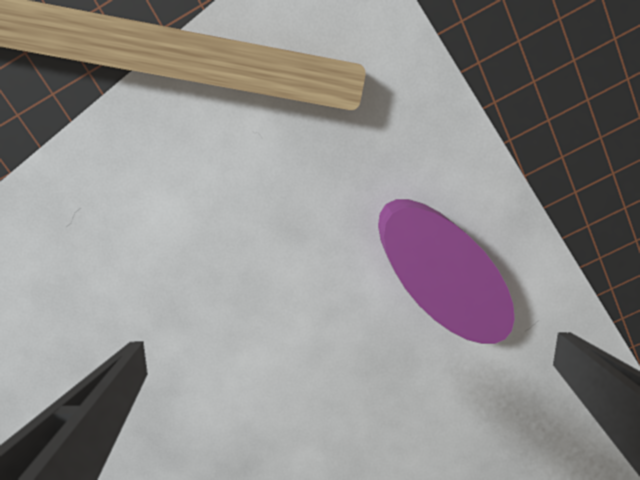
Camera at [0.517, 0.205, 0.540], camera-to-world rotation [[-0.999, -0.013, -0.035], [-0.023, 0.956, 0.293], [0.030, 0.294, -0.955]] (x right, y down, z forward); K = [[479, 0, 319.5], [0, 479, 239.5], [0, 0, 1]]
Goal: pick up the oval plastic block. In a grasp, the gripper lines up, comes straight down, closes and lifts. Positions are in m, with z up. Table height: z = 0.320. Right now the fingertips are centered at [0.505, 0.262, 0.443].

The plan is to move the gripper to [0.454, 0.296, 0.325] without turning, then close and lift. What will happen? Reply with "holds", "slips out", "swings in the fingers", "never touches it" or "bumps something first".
holds

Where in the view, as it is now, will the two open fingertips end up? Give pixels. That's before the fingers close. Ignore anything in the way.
[335, 292] and [526, 289]

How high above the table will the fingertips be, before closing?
0.005 m

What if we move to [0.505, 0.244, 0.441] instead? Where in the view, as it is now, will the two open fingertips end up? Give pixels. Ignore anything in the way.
[141, 285] and [564, 277]

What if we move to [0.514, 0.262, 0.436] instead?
[114, 344] and [505, 335]

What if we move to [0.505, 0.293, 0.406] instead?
[190, 385] and [482, 378]

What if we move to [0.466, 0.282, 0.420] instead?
[313, 380] and [636, 373]

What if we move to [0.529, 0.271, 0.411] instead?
[99, 329] and [417, 323]

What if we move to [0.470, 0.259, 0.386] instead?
[303, 263] and [576, 259]

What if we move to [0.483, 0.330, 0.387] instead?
[265, 439] and [510, 433]
